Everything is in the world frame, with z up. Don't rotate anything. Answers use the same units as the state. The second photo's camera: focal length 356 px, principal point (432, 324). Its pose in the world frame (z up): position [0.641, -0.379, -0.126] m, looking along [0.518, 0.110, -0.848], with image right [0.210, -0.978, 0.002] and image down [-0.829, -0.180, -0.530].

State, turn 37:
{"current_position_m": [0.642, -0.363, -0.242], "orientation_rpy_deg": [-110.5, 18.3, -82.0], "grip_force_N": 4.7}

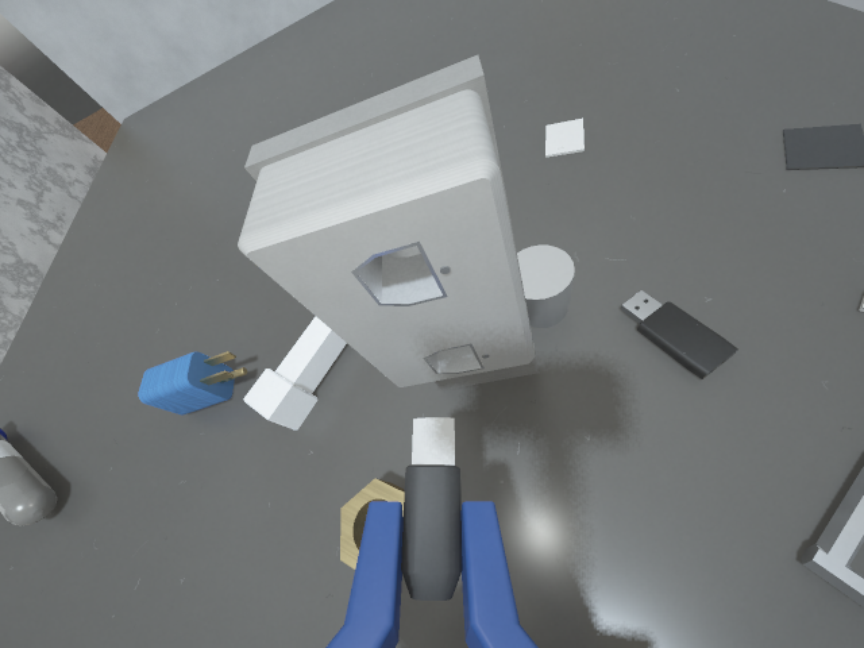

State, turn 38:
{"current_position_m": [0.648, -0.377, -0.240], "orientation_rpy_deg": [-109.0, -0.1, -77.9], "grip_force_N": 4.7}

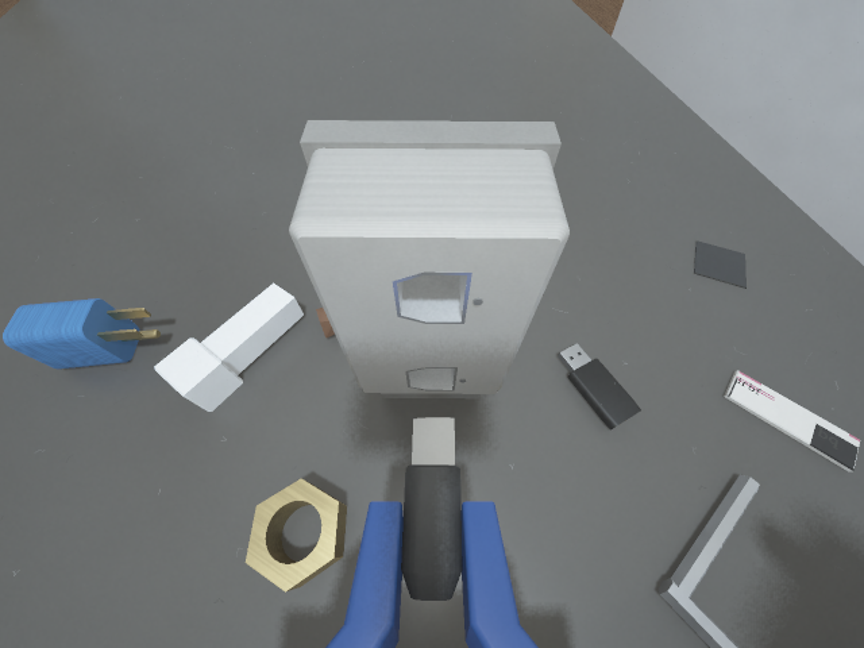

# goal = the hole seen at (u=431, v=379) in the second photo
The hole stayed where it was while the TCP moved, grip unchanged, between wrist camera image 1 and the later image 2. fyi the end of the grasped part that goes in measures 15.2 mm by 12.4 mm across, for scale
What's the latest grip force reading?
4.7 N

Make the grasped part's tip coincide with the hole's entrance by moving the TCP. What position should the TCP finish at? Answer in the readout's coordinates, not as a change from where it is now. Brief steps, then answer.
Now at [0.648, -0.377, -0.240]
Move by [0.008, 0.003, 0.014]
x: 0.648 + 0.008 = 0.656
y: -0.377 + 0.003 = -0.374
z: -0.240 + 0.014 = -0.226
=> [0.656, -0.374, -0.226]

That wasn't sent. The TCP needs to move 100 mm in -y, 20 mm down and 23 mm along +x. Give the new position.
[0.671, -0.477, -0.260]
